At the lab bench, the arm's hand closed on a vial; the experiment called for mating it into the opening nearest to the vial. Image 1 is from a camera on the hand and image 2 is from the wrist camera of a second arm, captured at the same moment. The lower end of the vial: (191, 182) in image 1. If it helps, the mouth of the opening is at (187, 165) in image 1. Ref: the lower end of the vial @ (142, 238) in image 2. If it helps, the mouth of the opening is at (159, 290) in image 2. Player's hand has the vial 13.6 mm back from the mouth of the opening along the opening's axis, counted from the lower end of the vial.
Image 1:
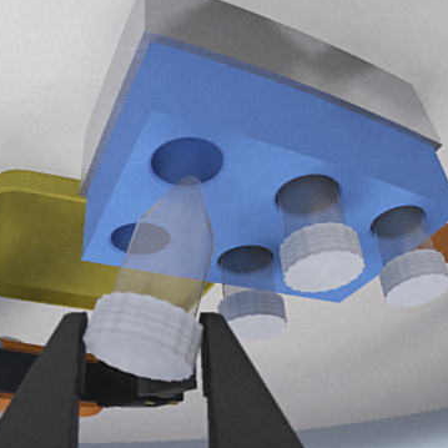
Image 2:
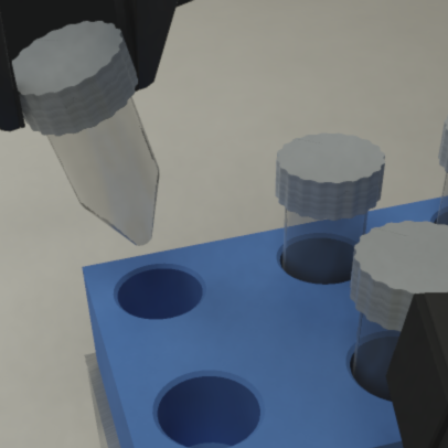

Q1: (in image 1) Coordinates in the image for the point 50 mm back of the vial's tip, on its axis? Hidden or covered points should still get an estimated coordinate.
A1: (146, 330)
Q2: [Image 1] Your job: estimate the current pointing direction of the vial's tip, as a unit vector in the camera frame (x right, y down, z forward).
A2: [0.27, -0.82, 0.50]
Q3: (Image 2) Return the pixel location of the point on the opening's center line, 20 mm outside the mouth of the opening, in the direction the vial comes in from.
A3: (154, 230)
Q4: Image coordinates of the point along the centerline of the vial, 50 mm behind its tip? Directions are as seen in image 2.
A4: (76, 86)
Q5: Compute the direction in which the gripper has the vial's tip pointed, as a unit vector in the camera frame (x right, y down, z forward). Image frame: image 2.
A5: [0.30, 0.62, 0.72]
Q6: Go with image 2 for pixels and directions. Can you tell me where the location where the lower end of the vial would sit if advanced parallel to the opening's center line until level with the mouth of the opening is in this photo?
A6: (146, 277)
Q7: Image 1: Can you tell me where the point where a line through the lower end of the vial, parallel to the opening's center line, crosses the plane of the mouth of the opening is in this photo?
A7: (189, 150)
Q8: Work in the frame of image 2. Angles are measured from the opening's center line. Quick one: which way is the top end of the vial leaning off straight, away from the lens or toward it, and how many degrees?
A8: Toward the lens, 9°
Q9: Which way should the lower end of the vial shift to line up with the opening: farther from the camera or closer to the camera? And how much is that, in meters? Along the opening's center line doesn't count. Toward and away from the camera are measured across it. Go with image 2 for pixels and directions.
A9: closer, 0.007 m
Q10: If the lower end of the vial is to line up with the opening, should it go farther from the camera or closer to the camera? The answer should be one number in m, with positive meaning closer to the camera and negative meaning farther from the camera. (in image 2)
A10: +0.007
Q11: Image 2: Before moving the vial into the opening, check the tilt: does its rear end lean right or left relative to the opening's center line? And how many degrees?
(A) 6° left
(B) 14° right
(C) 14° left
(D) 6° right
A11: C
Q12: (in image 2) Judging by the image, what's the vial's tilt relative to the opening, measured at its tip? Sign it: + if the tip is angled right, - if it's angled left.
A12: 14°
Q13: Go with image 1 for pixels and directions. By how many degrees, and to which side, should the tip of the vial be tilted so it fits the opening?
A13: 16° to the left
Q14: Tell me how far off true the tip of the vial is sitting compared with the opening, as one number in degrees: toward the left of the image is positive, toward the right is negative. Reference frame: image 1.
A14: -16°
